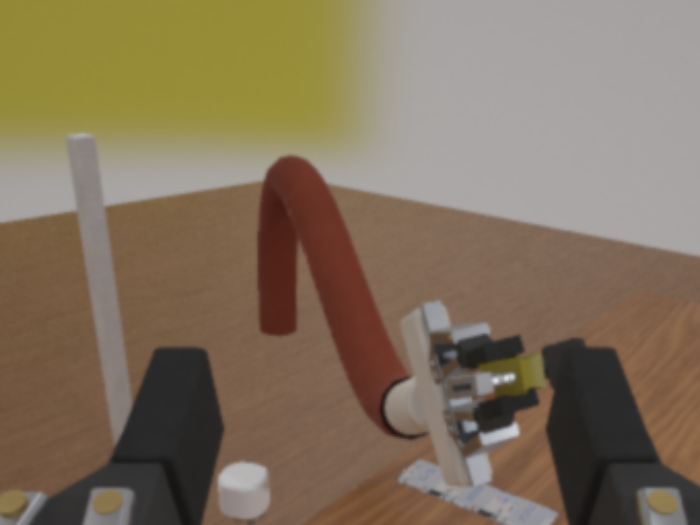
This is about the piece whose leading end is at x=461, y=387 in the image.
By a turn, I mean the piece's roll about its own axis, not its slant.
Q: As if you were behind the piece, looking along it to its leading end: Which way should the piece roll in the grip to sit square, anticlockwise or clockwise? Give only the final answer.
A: clockwise
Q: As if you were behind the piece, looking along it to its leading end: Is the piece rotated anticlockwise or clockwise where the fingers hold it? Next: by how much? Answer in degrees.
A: 7° anticlockwise
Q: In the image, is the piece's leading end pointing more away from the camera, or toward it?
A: toward
